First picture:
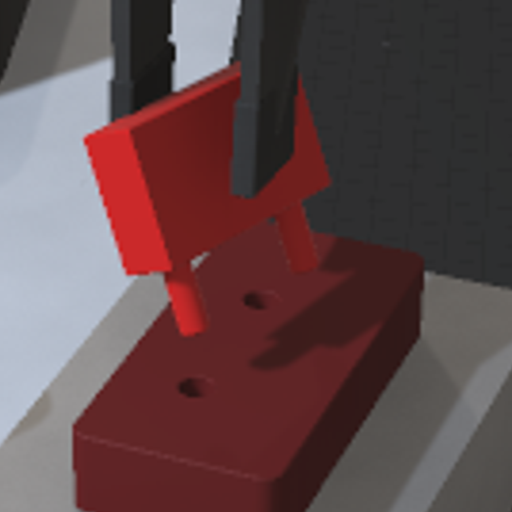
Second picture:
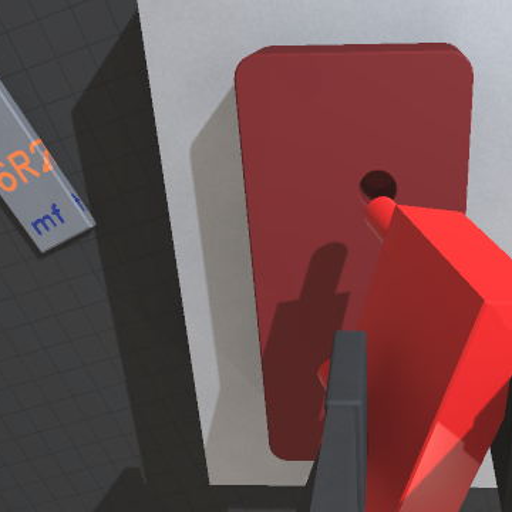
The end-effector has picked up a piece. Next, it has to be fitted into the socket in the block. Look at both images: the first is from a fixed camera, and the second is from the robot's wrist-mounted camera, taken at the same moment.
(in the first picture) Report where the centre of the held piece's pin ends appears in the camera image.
(252,300)

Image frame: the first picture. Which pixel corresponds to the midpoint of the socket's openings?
(229,342)

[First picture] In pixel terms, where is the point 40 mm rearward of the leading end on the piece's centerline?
(197,120)

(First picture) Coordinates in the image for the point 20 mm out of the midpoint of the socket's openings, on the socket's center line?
(231,261)

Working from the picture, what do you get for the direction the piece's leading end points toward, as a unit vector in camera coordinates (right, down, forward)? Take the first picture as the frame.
[0.32, 0.92, 0.23]

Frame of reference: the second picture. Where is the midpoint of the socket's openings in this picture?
(378,274)

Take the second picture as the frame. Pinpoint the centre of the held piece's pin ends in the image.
(353,295)

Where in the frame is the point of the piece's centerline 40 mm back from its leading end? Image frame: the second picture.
(440,423)

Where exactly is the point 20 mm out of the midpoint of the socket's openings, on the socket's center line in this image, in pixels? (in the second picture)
(376,312)

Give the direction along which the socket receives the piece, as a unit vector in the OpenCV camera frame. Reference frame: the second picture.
[0.04, -0.48, 0.87]

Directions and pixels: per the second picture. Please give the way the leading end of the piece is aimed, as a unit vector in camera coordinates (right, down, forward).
[-0.36, -0.60, 0.72]

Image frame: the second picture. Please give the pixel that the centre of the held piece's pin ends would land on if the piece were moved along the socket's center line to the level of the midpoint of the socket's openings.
(355,274)

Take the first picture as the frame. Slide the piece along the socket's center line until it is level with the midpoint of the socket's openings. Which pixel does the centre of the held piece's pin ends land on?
(251,347)

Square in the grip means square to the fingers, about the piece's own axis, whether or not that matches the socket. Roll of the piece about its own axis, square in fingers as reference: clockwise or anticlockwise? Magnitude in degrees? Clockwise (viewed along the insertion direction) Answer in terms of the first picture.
Clockwise, 18°

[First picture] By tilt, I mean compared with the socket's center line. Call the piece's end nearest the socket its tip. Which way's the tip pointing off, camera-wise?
Toward the camera.

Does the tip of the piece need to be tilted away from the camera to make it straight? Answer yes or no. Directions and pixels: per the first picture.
yes

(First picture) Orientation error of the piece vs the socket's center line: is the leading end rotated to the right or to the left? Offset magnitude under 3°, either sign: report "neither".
Right

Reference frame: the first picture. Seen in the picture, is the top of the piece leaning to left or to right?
left

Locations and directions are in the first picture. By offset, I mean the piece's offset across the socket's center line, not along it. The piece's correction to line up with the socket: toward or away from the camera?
Away

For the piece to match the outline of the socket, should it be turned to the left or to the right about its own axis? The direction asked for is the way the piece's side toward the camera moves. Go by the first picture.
Right

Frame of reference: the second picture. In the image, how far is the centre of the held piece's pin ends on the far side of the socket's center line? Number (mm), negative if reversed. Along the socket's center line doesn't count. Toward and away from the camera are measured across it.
0.3

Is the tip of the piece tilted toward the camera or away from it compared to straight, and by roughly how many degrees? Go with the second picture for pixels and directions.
Toward the camera, 9°

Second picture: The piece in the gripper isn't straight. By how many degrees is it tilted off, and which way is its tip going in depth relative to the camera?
9°, tip toward the camera
